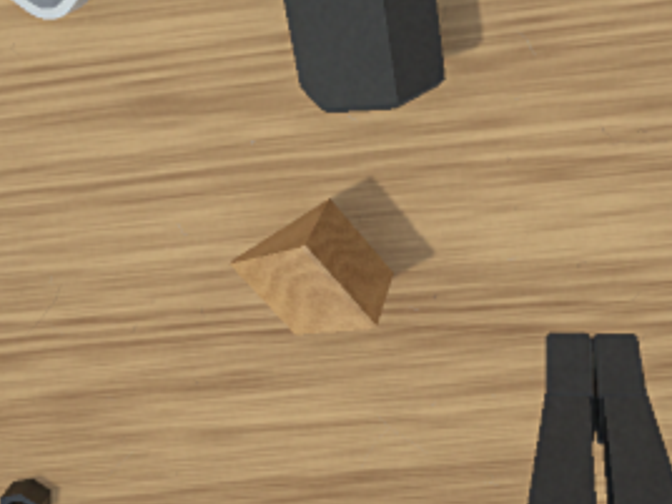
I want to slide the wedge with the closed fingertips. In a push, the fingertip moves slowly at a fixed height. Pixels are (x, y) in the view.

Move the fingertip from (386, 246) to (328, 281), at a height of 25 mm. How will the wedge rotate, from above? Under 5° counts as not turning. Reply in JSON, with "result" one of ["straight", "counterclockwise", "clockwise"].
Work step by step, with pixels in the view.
In the view, it goes mostly left.
The center of mass is at (318, 275). Projected to the push's height, it's at (310, 292).
The push's line passes through the center of mass.
Pushing left, through the center of mass, slides it with almost no turn.
Answer: {"result": "straight"}
